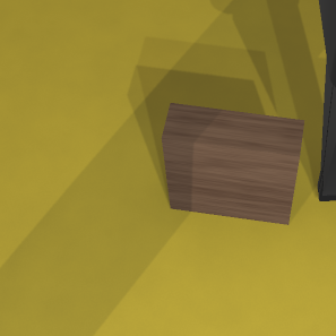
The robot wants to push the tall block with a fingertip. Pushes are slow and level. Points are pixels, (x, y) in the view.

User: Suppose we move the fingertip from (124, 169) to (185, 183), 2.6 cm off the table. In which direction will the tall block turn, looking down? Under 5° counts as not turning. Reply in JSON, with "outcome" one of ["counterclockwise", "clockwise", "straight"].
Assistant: {"outcome": "counterclockwise"}
